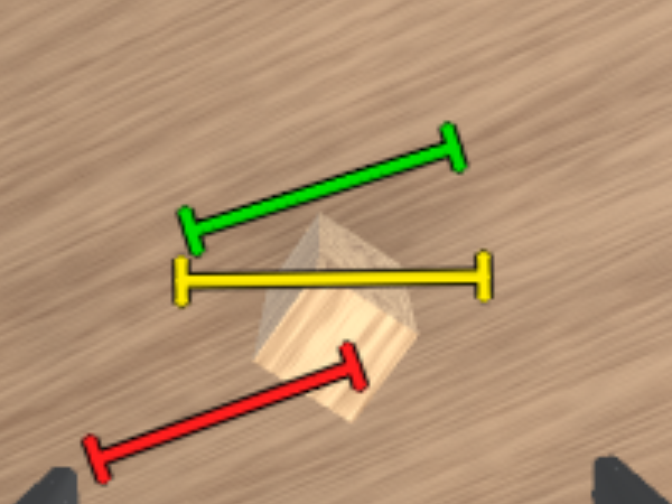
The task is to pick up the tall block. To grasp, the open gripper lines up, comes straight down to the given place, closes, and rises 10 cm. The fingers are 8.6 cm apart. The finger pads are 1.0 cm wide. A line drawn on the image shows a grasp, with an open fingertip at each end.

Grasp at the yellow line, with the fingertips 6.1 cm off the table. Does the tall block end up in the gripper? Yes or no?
No
